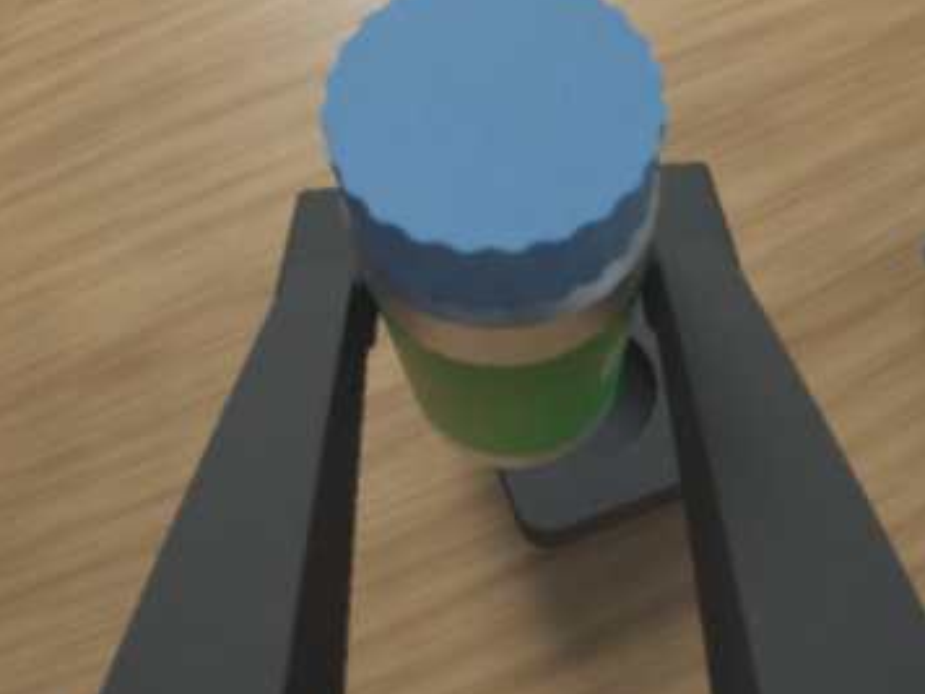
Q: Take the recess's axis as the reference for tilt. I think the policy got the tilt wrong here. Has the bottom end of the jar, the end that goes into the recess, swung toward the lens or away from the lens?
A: away

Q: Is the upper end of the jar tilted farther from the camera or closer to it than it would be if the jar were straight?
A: closer

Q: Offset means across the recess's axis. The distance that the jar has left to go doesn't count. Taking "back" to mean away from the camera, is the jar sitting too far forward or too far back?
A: too far forward

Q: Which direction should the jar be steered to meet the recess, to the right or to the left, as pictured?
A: It should be steered to the right.
